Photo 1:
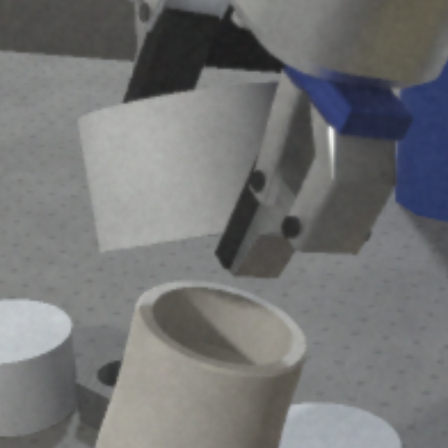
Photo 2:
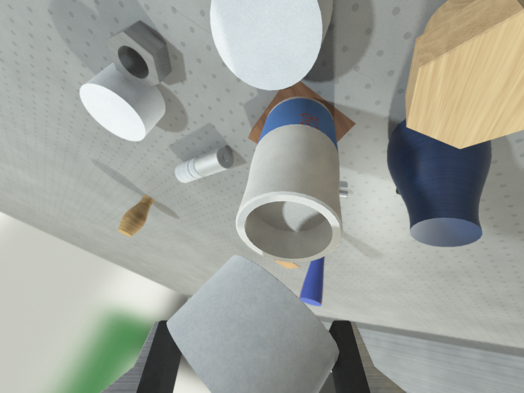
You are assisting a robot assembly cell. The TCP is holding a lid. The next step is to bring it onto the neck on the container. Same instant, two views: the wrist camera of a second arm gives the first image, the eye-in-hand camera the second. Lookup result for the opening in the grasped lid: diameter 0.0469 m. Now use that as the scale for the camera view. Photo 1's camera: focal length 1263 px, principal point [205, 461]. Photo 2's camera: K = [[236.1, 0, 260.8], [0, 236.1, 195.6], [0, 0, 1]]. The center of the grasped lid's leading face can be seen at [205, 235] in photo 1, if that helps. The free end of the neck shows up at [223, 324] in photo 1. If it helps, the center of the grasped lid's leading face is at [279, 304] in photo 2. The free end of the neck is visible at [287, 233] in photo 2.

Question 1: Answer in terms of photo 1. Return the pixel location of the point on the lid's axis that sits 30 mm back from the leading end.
[185, 105]

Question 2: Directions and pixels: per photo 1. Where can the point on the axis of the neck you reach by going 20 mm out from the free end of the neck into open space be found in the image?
[243, 253]

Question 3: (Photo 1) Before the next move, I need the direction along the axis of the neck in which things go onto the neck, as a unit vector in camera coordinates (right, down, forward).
[-0.24, 0.79, 0.56]

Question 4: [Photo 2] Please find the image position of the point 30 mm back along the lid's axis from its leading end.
[220, 378]

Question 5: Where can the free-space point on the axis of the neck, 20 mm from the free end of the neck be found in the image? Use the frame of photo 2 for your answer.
[282, 276]

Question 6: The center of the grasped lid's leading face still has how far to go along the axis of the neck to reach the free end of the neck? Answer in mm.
24.8 mm

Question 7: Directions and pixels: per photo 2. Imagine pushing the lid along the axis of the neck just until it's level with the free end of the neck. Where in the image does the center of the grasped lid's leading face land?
[285, 250]

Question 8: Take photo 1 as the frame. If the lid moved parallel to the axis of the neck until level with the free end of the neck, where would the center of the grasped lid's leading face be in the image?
[181, 325]

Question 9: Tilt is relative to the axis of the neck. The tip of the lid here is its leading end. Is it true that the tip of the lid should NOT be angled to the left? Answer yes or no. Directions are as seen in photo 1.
no

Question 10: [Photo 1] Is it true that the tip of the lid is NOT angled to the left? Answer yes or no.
yes

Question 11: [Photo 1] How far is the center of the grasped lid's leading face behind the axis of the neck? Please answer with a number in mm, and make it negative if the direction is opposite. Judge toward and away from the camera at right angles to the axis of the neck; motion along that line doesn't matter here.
-6.6

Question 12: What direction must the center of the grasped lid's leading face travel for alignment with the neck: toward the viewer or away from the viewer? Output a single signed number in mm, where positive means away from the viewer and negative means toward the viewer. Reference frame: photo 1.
6.6

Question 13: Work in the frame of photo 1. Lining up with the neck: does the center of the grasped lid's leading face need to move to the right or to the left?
Right

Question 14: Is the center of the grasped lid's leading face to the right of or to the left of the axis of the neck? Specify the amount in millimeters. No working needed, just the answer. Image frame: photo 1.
Left, 10.0 mm

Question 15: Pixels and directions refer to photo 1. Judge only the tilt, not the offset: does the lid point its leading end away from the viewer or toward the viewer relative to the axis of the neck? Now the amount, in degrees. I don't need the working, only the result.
Toward, 23°

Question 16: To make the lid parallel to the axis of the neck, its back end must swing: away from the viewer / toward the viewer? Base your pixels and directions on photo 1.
Toward
